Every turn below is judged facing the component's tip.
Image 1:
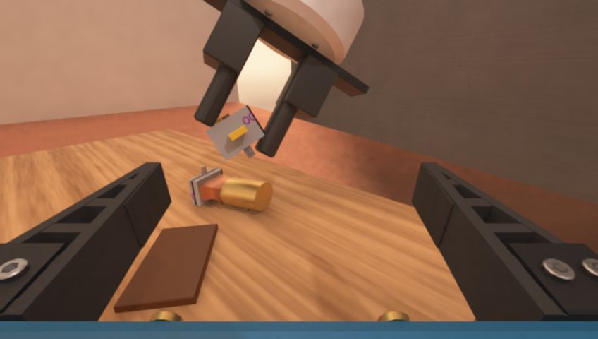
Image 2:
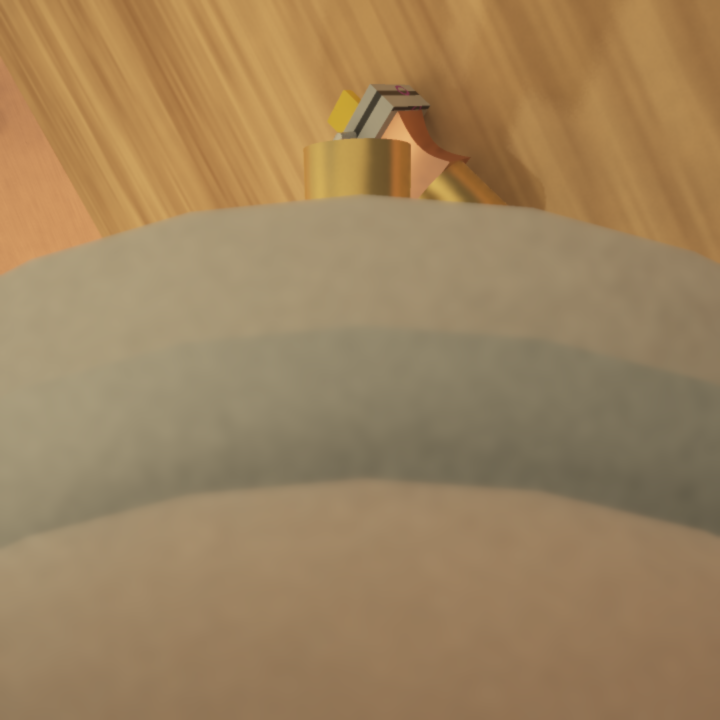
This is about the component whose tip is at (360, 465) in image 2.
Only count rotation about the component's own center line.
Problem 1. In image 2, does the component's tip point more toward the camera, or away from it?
Away
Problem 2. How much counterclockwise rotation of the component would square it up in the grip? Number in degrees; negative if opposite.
29.7
